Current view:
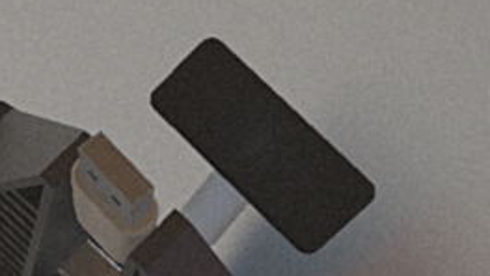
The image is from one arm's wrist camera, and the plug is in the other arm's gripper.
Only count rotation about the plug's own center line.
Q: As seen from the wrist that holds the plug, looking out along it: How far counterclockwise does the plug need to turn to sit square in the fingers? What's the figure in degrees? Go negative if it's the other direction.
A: -5
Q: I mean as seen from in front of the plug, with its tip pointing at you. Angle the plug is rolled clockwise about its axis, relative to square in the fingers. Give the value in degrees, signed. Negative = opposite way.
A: 5
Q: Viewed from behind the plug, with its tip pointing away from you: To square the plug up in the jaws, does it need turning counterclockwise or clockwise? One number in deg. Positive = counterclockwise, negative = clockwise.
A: -5
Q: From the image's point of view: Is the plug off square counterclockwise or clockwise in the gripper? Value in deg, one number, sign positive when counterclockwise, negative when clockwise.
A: -5
